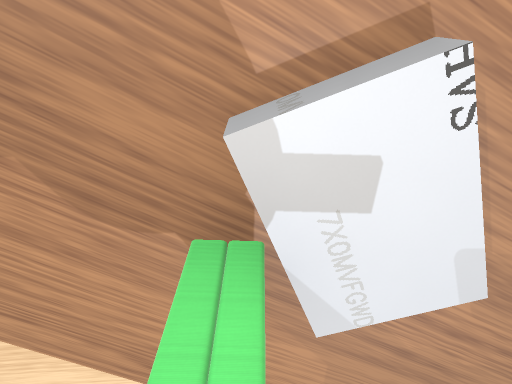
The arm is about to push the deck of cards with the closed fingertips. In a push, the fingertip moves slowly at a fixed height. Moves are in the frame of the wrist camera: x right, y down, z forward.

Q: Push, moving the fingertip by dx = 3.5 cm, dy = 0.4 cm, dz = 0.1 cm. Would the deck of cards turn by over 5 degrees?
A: Yes

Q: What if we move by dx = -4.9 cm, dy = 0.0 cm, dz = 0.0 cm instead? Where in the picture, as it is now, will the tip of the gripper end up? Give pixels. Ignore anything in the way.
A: [96, 264]
